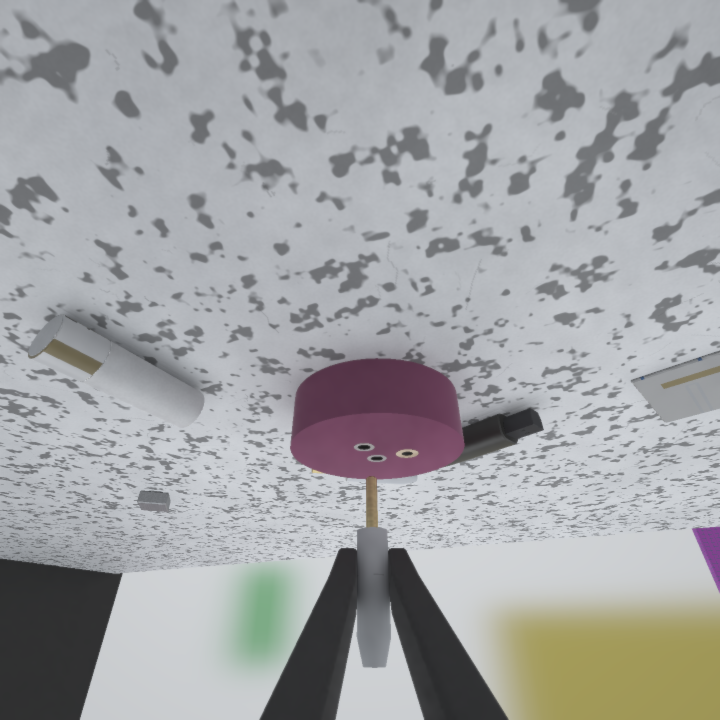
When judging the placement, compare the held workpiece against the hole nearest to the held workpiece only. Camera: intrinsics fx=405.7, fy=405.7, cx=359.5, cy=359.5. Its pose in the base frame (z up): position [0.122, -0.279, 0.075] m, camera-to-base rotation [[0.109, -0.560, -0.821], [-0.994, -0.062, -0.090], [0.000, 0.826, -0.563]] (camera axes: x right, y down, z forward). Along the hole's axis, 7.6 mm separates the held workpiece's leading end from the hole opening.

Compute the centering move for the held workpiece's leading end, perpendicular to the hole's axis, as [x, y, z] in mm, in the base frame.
[-1.4, -2.4, 0.0]
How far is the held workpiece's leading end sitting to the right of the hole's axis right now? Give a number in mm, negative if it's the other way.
-2
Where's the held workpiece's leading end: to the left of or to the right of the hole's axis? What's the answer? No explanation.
Left
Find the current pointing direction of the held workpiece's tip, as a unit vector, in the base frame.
[0.00, 0.00, -1.00]
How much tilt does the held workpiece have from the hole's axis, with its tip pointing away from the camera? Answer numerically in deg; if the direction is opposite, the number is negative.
0
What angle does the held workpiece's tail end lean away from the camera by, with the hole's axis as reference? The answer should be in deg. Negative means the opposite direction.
0
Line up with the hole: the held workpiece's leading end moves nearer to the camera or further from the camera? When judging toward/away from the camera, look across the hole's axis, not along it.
Further
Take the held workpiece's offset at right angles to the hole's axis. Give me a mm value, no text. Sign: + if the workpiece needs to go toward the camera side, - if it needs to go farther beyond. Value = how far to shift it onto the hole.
-2
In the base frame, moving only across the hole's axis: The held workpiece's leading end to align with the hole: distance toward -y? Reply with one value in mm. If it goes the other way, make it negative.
2
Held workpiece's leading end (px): (371, 477)
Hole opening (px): (376, 458)
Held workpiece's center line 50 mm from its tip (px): (374, 647)
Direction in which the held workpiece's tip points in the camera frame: [0.00, -0.83, 0.56]
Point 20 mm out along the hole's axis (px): (378, 514)
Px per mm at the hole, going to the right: 2.7
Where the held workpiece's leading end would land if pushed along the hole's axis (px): (371, 456)
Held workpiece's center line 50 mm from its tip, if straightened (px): (374, 647)
